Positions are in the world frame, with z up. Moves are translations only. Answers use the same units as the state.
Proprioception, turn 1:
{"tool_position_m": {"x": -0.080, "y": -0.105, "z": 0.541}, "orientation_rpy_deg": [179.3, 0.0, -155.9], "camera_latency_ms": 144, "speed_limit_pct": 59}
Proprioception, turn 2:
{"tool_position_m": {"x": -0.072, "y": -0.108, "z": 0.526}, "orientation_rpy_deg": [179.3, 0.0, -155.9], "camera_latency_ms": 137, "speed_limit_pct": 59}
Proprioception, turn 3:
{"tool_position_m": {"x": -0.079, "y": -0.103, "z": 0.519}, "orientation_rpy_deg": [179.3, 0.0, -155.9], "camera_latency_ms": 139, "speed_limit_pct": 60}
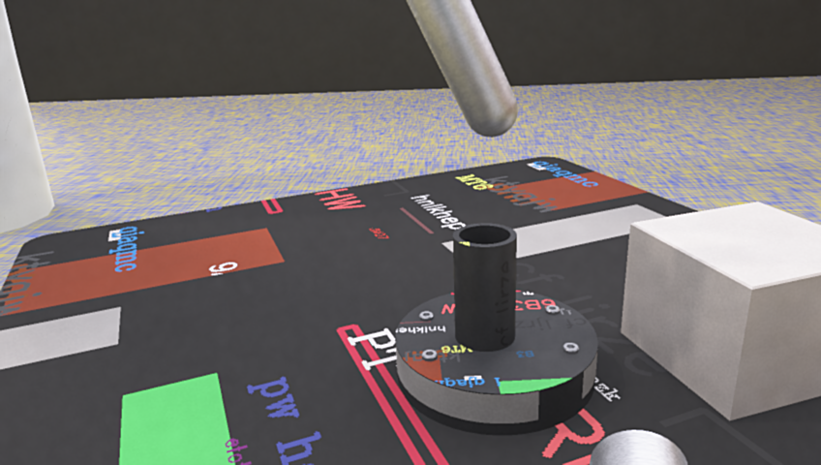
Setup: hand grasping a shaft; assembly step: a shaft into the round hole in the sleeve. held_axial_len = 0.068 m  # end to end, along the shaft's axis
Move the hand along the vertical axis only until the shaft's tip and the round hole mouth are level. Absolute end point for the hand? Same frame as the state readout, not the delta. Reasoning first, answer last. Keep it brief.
Now at {"x": -0.079, "y": -0.103, "z": 0.519}
Move by {"x": 0.000, "y": 0.000, "z": -0.030}
x: -0.079 + 0.000 = -0.079
y: -0.103 + 0.000 = -0.103
z: 0.519 - 0.030 = 0.489
=> {"x": -0.079, "y": -0.103, "z": 0.489}
